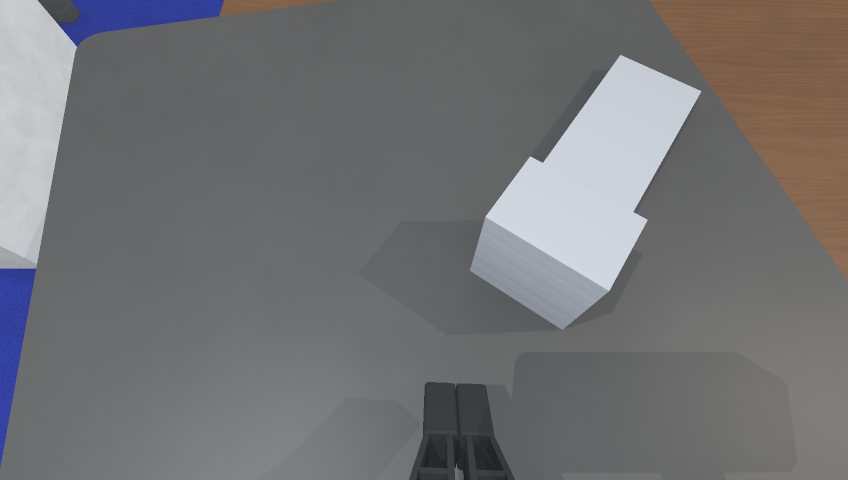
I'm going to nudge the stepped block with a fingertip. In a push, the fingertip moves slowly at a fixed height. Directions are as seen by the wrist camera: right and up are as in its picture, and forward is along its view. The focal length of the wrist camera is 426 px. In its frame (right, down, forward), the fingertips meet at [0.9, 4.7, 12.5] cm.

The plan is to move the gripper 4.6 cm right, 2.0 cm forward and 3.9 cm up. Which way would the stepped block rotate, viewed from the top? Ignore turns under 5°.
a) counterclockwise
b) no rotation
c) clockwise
a

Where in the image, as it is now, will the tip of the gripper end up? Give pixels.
[587, 264]

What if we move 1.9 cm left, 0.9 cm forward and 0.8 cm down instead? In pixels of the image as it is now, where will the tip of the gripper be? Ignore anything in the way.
[391, 416]

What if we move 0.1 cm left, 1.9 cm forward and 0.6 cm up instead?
[447, 360]

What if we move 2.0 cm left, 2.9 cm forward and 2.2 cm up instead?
[394, 307]

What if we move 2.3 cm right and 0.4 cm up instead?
[531, 387]
